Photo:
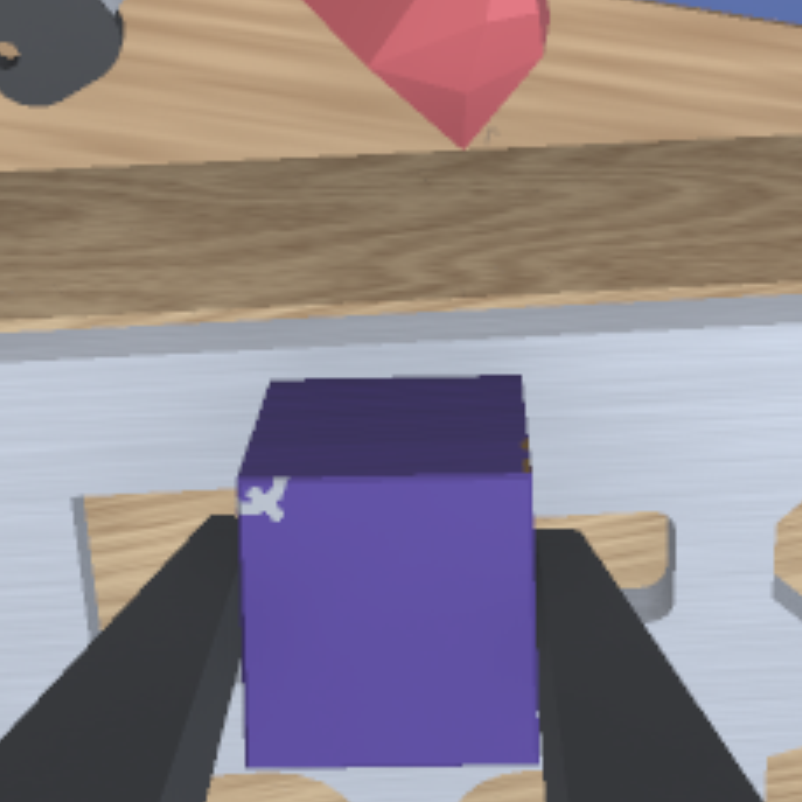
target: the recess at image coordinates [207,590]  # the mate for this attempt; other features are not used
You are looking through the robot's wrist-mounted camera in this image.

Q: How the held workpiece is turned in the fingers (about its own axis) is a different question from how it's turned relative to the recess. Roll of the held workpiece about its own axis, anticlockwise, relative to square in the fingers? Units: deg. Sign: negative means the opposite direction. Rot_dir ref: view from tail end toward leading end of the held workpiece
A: 3
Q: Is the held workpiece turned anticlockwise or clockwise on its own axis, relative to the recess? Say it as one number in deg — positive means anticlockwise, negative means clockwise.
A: 0
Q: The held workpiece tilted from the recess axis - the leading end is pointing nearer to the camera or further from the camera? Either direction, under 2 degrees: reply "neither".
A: Further
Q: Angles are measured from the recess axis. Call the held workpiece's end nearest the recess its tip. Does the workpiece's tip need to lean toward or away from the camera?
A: It needs to lean toward the camera.
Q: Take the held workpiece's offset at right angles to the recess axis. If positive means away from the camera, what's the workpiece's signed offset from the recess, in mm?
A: -18.9 mm
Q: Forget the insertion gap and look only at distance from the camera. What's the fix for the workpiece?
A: Move it away from the camera.
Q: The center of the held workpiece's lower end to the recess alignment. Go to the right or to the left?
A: Left
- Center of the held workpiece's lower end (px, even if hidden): (399, 499)
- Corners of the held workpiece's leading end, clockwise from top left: (274, 382), (517, 377), (523, 617), (282, 621)
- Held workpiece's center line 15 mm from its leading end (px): (393, 558)
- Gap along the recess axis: 5.1 mm
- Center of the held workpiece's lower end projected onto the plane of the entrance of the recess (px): (398, 470)
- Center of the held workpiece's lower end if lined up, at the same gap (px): (203, 622)
